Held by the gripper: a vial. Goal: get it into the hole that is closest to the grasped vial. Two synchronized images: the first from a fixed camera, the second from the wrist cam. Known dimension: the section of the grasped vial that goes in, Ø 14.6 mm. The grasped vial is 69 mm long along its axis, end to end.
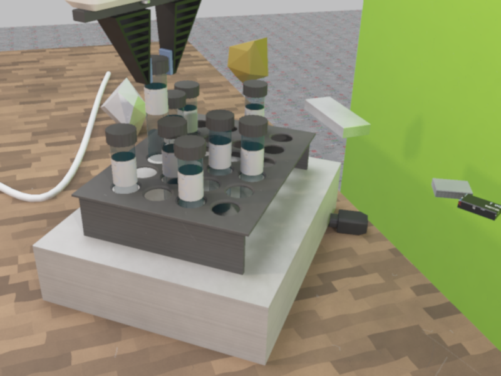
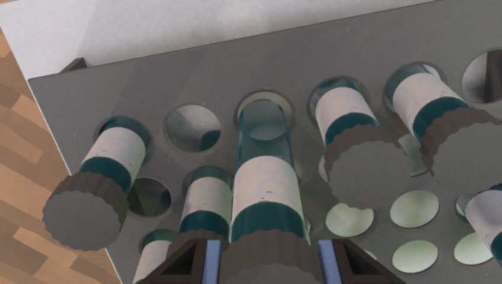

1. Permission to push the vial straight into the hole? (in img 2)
Yes. It's lined up and straight, so guide it straight in.
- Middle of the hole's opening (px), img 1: (159, 157)
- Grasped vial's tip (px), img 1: (159, 157)
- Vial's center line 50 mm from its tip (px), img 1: (155, 88)
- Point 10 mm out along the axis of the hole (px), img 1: (159, 144)
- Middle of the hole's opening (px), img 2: (264, 118)
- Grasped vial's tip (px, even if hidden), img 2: (262, 119)
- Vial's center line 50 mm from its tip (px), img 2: (267, 226)
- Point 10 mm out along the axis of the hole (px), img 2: (265, 133)
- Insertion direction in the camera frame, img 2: [0.00, -0.48, 0.88]
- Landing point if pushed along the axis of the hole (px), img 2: (262, 119)
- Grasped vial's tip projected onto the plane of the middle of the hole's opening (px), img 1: (159, 157)

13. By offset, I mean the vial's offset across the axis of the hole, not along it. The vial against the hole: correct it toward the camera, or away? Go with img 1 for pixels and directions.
away

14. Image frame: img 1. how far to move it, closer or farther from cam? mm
farther, 0.7 mm
